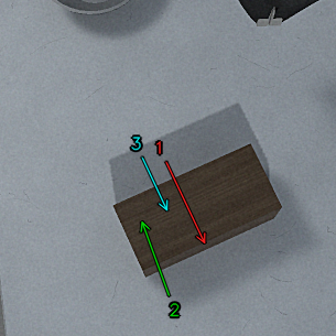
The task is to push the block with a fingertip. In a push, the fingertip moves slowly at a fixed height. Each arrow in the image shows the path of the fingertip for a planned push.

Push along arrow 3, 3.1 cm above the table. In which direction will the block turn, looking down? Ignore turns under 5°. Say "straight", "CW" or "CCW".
CCW

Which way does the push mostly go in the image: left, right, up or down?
down
